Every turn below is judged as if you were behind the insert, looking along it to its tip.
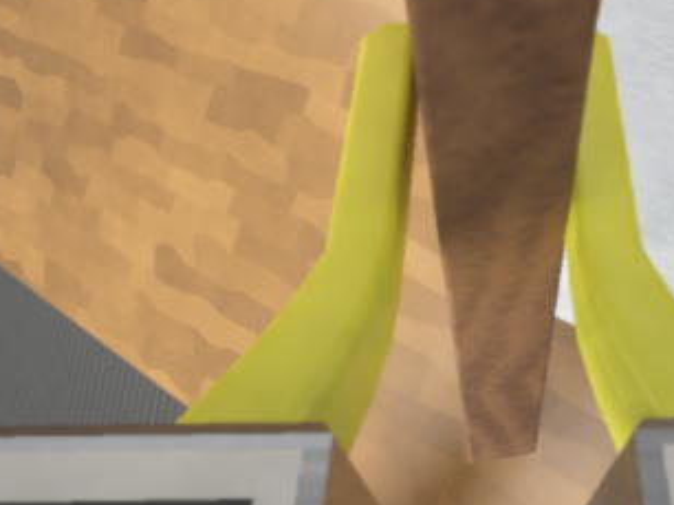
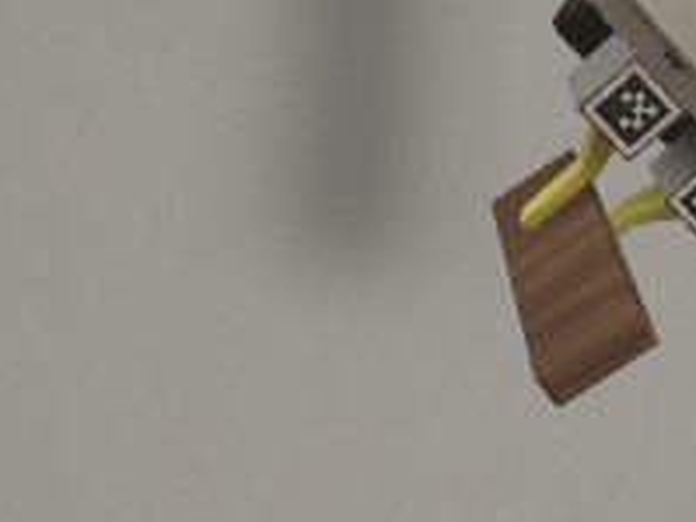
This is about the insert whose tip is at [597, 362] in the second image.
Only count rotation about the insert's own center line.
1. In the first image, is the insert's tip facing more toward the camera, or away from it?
Away

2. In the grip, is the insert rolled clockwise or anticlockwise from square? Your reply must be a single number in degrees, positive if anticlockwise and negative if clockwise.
8

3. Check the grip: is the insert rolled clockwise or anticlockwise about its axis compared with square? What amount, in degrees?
8 degrees anticlockwise
